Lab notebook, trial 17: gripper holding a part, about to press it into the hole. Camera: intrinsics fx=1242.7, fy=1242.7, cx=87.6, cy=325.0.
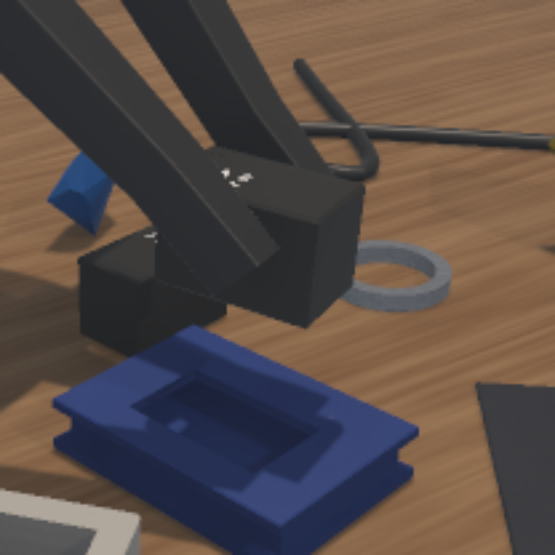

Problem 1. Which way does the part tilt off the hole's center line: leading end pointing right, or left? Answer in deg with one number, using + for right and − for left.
-2

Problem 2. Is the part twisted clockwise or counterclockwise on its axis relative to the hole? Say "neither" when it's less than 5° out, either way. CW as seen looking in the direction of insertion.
Counterclockwise

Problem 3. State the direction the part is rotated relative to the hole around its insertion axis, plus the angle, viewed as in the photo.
counterclockwise, 12°

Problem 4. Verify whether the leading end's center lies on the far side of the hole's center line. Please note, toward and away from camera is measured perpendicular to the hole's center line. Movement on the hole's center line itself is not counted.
Yes

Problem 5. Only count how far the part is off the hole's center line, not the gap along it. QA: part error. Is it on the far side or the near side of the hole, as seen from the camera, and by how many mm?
Far side, 3.0 mm

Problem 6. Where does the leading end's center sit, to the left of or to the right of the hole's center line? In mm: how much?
Right, 4.9 mm

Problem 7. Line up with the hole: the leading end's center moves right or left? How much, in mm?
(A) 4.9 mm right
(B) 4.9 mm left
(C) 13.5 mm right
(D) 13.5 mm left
B

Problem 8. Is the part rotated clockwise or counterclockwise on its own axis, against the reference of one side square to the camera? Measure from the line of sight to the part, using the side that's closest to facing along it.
Clockwise
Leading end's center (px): (252, 285)
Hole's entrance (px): (222, 417)
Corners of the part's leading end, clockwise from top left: (158, 281), (206, 246), (347, 289), (304, 329)
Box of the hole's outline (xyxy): [128, 369, 320, 473]
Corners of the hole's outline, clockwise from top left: (128, 406), (195, 369), (320, 429), (254, 473)
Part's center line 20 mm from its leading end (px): (260, 194)
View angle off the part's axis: 62°
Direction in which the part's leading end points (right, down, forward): [-0.01, 0.86, 0.51]
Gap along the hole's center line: 30.4 mm
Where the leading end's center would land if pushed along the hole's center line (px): (246, 411)
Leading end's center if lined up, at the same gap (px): (227, 291)
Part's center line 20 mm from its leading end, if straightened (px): (257, 194)
